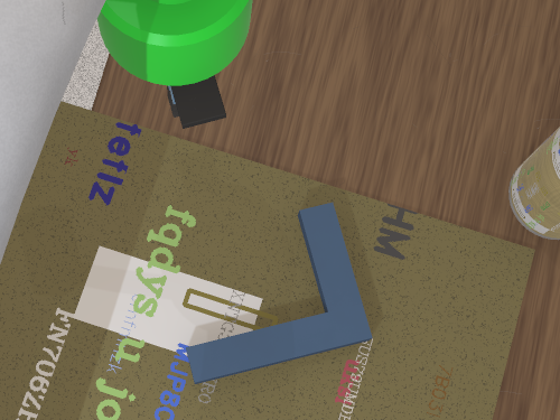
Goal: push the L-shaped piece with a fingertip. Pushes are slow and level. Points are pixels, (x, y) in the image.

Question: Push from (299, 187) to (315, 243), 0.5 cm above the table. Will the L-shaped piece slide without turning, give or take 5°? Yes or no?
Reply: No
